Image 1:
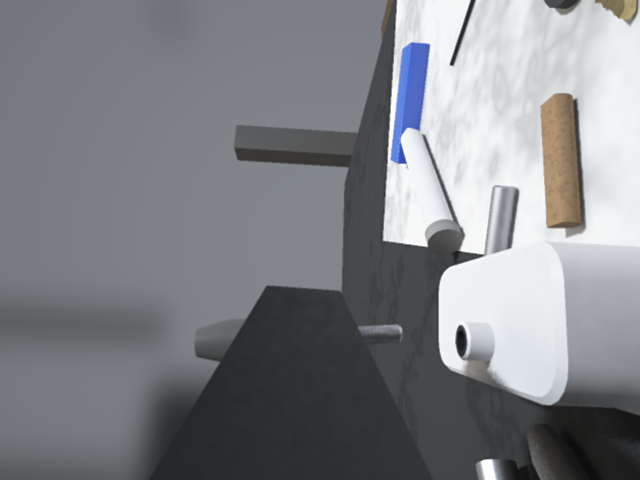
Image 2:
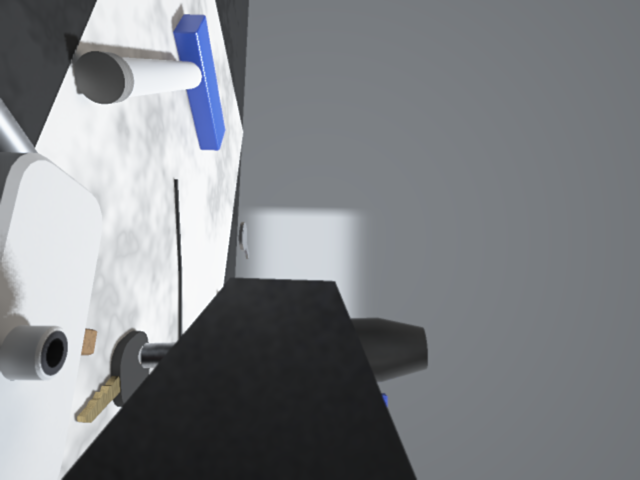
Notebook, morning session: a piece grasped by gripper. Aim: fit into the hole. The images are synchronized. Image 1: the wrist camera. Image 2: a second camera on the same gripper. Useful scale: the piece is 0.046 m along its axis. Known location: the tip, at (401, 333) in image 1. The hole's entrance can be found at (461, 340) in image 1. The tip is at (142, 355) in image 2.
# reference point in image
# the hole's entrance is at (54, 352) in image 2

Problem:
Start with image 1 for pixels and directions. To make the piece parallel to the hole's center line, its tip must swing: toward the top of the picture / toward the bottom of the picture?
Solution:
Down
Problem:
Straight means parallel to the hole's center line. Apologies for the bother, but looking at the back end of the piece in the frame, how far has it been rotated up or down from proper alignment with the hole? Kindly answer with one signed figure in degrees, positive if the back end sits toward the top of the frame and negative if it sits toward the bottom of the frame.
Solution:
-5.1°
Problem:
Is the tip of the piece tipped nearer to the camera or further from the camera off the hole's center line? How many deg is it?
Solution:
2.5° nearer
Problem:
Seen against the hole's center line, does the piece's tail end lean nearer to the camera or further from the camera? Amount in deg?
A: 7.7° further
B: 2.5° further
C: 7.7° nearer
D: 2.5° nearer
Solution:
B
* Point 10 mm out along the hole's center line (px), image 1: (417, 338)
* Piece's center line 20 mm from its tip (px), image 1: (312, 337)
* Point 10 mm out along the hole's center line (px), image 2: (116, 353)
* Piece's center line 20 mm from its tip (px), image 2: (263, 352)
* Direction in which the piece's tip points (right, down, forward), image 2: [-1.00, 0.05, 0.07]
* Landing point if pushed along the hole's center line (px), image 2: (58, 354)
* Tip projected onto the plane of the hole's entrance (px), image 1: (461, 336)
